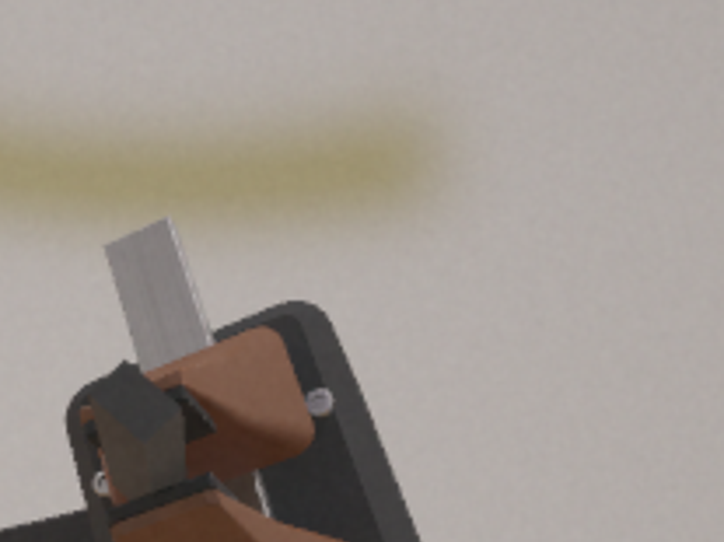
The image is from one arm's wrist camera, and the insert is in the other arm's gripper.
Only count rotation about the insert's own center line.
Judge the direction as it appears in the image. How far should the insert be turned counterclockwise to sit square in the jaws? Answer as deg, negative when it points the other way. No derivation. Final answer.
-30
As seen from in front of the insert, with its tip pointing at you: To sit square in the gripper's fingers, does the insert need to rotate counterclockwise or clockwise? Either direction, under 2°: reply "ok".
Clockwise
